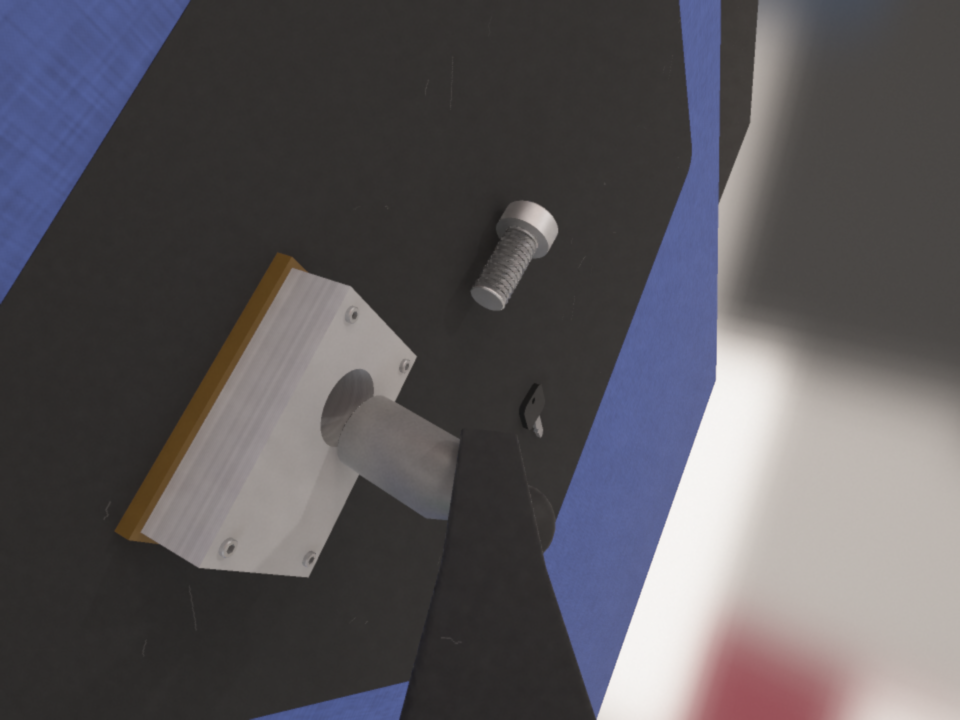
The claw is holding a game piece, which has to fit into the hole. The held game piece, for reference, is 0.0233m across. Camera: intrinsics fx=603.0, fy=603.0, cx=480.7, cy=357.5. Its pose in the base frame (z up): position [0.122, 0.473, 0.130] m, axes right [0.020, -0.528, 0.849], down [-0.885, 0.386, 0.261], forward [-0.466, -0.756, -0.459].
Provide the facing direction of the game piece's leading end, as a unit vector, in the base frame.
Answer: [0.17, -0.02, -0.99]
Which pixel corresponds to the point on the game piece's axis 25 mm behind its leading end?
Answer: (430, 470)
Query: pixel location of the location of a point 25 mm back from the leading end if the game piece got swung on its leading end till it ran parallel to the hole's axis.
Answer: (435, 459)
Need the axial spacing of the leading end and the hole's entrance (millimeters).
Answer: 1.6 mm
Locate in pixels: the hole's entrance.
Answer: (348, 408)
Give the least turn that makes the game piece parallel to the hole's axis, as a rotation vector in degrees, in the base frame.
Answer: [5, 5, 1]
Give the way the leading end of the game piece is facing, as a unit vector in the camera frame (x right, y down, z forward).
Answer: [-0.82, -0.41, 0.39]
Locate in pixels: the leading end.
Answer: (364, 429)
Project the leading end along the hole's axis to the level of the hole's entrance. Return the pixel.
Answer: (360, 427)
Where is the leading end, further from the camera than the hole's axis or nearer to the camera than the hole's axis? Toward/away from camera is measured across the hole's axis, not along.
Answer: Further
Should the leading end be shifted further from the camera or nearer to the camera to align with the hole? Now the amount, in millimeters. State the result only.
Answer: Nearer, 10.4 mm
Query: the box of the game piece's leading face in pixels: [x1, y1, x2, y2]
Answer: [337, 396, 388, 462]
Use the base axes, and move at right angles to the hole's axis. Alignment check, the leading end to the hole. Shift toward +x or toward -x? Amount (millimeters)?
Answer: +x, 9.9 mm
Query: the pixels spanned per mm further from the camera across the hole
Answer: 1.9
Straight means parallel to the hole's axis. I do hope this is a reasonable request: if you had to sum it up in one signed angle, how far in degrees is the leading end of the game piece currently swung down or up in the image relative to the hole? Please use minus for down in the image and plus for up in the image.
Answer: +7°
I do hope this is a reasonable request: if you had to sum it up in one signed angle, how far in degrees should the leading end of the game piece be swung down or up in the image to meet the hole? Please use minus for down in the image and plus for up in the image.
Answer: -7°
